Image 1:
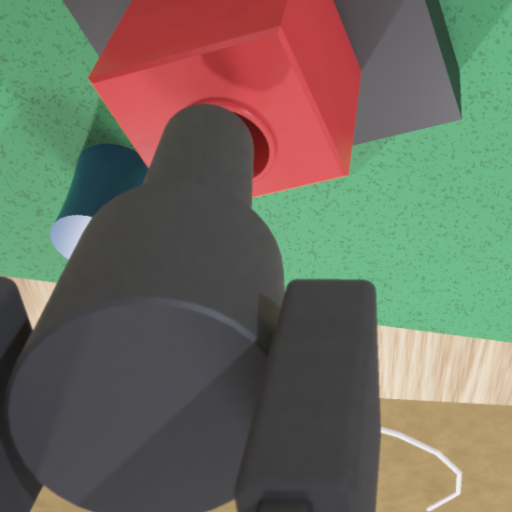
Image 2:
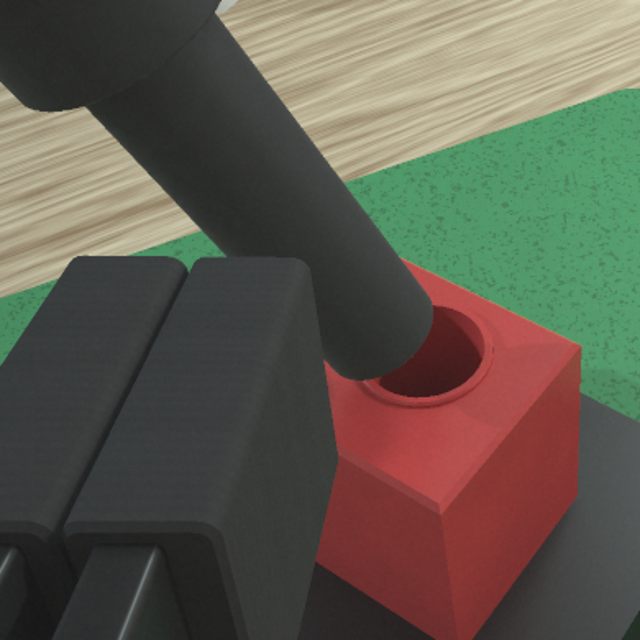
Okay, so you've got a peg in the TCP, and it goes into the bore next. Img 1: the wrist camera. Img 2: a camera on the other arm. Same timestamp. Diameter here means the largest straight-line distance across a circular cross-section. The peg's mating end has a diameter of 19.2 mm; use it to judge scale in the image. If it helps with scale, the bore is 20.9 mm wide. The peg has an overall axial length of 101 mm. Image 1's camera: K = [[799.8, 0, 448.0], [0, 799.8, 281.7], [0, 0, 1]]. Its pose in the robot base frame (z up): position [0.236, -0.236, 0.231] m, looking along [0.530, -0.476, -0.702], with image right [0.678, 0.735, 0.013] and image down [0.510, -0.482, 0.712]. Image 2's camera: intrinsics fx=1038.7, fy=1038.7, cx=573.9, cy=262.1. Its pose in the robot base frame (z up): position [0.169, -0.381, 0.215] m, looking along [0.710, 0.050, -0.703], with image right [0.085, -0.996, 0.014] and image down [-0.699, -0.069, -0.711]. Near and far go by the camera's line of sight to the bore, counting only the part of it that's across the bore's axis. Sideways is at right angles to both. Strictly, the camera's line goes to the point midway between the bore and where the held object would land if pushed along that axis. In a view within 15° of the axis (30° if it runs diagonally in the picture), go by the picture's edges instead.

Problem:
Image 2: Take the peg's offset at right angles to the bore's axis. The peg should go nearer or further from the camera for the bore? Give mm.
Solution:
Further, 3.8 mm.
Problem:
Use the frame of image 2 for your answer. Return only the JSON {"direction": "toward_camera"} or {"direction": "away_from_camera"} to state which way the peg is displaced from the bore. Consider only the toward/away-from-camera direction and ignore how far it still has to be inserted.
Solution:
{"direction": "toward_camera"}
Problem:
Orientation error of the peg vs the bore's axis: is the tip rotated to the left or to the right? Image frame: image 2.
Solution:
right
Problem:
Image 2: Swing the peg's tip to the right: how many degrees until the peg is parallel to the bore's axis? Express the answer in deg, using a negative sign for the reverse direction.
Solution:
-22
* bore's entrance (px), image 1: [224, 147]
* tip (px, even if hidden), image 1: [208, 145]
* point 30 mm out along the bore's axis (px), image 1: [197, 234]
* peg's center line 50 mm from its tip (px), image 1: [190, 233]
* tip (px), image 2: [385, 337]
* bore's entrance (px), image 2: [424, 349]
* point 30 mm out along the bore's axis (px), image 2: [407, 221]
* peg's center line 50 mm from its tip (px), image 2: [201, 118]
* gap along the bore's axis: 8.9 mm
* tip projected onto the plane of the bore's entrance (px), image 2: [391, 371]
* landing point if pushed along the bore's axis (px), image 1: [216, 121]
